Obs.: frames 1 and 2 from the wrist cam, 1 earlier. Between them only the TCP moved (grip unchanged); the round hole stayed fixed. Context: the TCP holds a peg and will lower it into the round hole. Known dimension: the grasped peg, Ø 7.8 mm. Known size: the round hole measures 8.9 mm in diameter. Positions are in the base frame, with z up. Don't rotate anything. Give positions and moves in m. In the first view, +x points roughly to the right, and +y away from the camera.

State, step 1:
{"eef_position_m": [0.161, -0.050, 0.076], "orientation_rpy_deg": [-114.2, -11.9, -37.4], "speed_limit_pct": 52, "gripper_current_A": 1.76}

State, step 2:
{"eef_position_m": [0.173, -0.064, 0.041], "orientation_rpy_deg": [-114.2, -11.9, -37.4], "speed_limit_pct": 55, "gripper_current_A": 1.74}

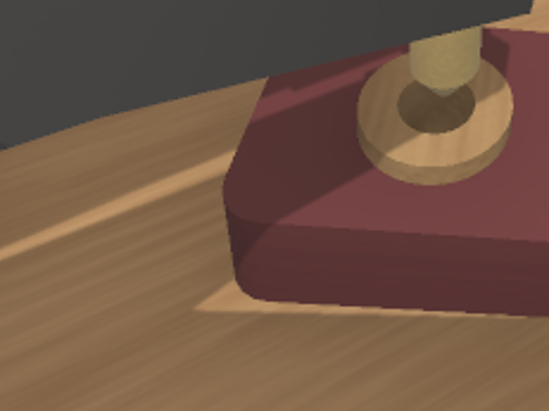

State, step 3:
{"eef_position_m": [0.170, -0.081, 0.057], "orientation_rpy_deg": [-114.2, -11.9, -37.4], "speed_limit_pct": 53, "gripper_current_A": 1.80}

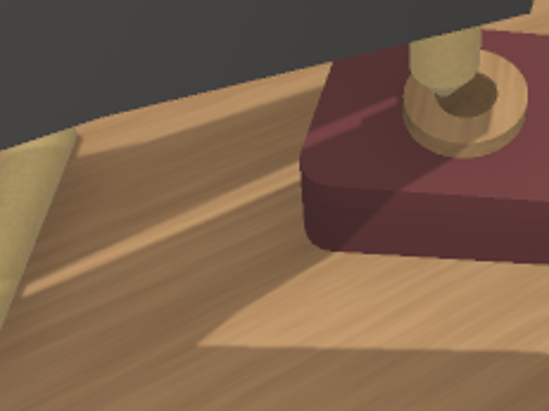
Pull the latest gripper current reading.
1.80 A

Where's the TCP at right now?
[0.170, -0.081, 0.057]
